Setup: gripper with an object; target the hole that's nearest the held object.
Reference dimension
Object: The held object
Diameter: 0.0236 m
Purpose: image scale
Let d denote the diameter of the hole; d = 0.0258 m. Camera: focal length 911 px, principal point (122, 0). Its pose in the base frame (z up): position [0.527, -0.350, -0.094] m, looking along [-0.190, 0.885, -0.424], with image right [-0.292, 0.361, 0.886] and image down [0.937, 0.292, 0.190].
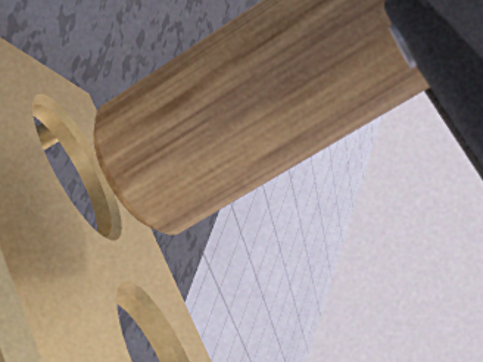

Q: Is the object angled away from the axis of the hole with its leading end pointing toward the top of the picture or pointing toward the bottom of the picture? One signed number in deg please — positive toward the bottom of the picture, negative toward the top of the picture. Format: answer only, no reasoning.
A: +2
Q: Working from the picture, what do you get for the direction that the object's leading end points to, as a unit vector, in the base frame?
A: [0.68, 0.15, -0.72]
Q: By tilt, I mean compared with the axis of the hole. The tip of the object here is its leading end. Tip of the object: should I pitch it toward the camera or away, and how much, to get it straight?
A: Toward, 10°
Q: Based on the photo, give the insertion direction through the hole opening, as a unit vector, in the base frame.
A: [0.70, -0.03, -0.71]
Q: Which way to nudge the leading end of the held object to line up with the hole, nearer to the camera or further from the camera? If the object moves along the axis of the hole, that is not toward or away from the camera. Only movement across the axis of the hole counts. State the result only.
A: Further
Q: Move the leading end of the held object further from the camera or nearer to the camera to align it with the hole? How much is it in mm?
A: Further, 10 mm
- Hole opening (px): (78, 165)
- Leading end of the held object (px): (132, 173)
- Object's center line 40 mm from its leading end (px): (344, 41)
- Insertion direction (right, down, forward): [-0.85, 0.51, 0.14]
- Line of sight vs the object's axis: 66°
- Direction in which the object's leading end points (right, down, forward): [-0.78, 0.54, 0.31]
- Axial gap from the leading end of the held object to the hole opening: 10 mm
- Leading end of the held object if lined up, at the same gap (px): (126, 137)
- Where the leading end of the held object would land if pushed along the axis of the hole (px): (80, 202)
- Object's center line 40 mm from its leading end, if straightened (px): (351, 48)
